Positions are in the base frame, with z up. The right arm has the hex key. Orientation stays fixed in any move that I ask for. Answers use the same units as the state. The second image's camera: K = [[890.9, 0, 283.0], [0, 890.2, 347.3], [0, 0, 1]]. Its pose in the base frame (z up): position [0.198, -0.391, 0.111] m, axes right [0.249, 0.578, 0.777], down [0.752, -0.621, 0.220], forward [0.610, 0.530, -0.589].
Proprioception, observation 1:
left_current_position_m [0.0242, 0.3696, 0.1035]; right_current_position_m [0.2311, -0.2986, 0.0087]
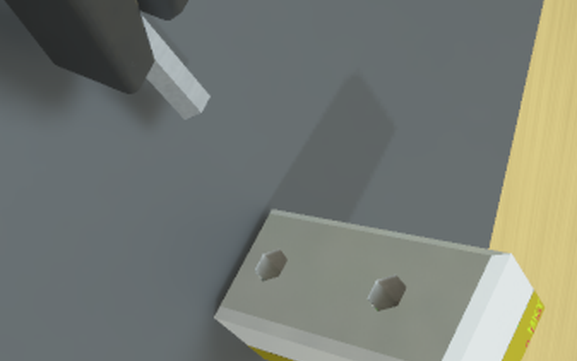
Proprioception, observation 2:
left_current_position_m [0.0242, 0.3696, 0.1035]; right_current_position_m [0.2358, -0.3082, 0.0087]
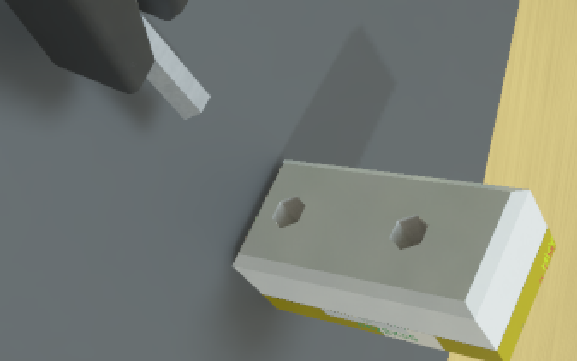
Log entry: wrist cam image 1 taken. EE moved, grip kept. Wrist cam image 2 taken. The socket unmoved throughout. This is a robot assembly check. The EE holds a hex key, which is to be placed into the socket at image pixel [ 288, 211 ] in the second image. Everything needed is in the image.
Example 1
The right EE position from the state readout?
[0.2358, -0.3082, 0.0087]
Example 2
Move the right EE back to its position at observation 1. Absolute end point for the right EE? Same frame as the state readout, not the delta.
[0.2311, -0.2986, 0.0087]
